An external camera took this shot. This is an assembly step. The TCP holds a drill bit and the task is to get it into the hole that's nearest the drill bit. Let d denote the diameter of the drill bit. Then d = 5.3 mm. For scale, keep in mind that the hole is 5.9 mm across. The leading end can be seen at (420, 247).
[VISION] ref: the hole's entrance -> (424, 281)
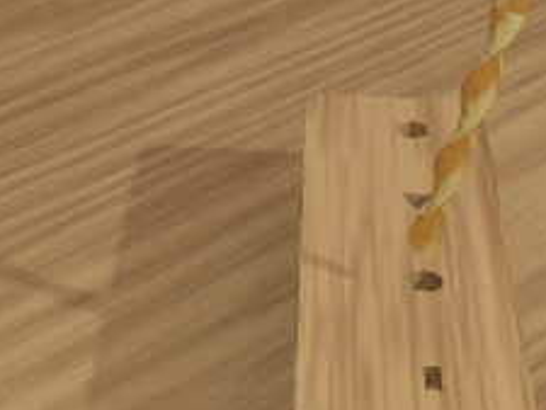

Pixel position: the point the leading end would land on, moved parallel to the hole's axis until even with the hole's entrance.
(416, 290)
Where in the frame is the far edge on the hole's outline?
(425, 270)
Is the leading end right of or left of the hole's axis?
left
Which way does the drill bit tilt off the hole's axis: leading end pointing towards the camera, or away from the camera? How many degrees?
3.2 deg towards
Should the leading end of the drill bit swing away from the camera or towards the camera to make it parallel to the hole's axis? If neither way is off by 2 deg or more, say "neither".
away
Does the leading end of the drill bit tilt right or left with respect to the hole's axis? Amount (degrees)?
12.4 deg left
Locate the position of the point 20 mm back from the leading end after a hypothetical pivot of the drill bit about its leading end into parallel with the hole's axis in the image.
(431, 137)
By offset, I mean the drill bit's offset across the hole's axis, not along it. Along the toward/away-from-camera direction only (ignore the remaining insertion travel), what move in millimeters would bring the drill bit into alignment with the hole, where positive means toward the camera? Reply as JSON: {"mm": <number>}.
{"mm": -3}
